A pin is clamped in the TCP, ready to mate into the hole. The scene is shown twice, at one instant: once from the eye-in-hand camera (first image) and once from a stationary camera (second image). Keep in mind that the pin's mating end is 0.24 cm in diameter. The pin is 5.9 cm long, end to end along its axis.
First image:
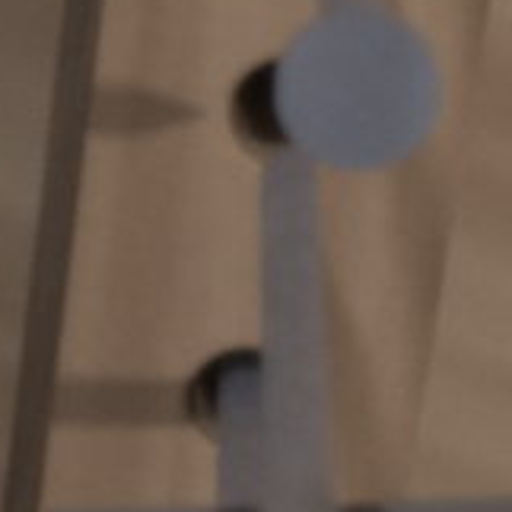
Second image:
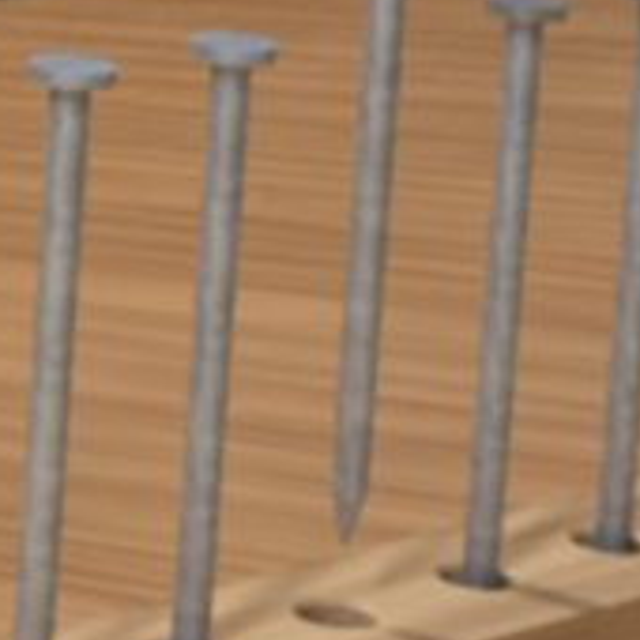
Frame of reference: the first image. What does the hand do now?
It's lined up and straight, so push it straight in.
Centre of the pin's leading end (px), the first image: (287, 151)
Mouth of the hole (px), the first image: (287, 116)
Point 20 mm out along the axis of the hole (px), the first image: (291, 281)
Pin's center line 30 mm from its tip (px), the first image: (296, 436)
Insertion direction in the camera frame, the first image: [-0.01, -0.34, 0.94]
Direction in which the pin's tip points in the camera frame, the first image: [-0.01, -0.34, 0.94]
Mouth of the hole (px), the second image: (338, 613)
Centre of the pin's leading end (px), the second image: (344, 545)
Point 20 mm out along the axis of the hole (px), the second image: (362, 311)
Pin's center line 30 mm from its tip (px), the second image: (379, 87)
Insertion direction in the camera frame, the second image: [-0.06, 0.99, 0.14]
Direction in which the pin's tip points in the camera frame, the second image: [-0.06, 0.99, 0.13]
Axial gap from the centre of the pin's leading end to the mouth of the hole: 4.5 mm
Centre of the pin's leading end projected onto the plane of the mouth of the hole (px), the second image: (339, 613)
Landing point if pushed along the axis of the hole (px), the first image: (287, 117)
